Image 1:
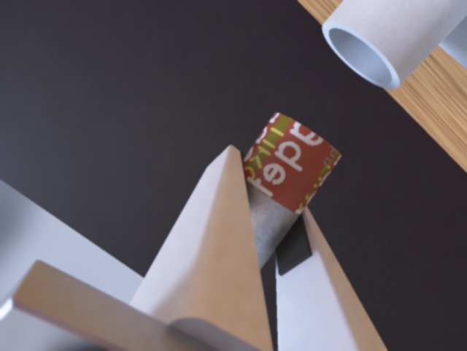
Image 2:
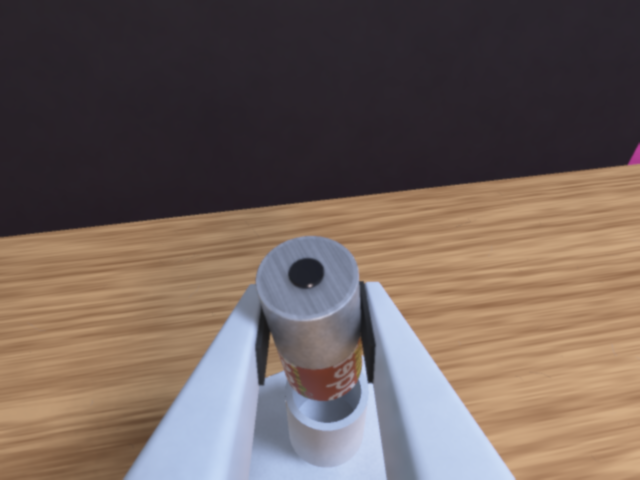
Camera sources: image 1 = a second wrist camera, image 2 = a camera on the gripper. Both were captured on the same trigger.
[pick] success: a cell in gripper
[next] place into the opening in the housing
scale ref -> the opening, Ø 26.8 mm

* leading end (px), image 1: [308, 134]
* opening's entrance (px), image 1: [359, 56]
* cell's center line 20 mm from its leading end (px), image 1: [273, 183]
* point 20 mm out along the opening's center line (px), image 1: [317, 103]
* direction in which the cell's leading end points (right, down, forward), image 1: [0.56, -0.82, -0.10]
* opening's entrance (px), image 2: [326, 389]
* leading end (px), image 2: [323, 362]
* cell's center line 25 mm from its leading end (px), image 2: [316, 324]
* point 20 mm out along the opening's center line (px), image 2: [327, 360]
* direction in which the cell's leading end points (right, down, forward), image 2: [0.09, 0.64, 0.76]
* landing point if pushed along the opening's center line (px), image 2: [322, 407]
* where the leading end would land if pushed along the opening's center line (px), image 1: [374, 61]
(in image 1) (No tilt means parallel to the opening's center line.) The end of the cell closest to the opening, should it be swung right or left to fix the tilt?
It should be swung right.
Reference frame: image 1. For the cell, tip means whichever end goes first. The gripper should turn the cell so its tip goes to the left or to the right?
So the tip goes to the right.
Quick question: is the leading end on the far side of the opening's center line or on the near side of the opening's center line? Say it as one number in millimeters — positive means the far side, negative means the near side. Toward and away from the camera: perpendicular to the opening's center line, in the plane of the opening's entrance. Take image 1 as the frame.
-5.9
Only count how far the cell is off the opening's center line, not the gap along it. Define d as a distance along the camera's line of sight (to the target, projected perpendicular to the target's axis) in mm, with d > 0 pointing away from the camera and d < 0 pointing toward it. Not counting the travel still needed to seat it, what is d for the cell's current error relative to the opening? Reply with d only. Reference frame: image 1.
-5.9
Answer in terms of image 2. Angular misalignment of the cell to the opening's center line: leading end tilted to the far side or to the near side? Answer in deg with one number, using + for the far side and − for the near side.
7
